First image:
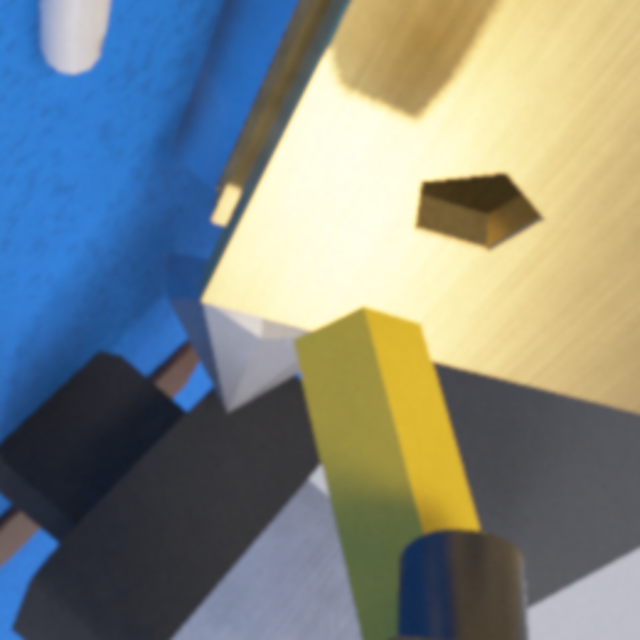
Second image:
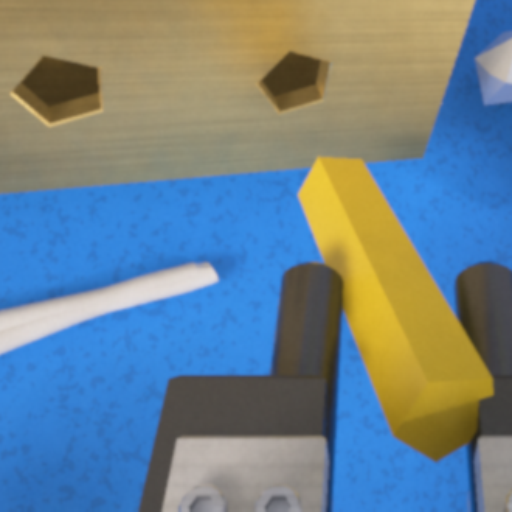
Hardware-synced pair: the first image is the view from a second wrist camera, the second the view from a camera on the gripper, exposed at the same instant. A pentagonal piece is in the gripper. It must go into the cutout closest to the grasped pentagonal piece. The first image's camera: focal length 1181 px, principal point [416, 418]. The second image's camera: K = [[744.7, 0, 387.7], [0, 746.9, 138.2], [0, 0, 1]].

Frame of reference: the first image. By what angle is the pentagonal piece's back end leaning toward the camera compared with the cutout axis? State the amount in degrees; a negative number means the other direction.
0

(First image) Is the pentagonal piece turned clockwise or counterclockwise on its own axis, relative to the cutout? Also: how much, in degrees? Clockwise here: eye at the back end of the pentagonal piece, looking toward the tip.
13° counterclockwise

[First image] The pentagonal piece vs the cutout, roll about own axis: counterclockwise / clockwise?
counterclockwise

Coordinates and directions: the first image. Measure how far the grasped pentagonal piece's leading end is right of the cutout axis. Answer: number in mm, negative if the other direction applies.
-11.8

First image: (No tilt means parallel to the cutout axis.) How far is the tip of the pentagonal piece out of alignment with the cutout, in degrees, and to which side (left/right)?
17 degrees, left
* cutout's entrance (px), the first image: [474, 212]
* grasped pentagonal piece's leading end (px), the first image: [355, 342]
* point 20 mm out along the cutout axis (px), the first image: [467, 371]
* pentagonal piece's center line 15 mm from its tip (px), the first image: [388, 471]
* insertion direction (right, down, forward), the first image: [0.06, -0.90, 0.44]
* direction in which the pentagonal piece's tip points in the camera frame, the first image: [-0.24, -0.88, 0.42]
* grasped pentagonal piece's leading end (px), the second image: [334, 185]
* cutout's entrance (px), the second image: [296, 83]
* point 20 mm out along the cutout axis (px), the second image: [326, 152]
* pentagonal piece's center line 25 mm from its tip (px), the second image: [371, 260]
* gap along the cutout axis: 17.4 mm
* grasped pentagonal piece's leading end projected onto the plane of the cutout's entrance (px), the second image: [309, 125]
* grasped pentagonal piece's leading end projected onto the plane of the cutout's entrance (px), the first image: [368, 205]
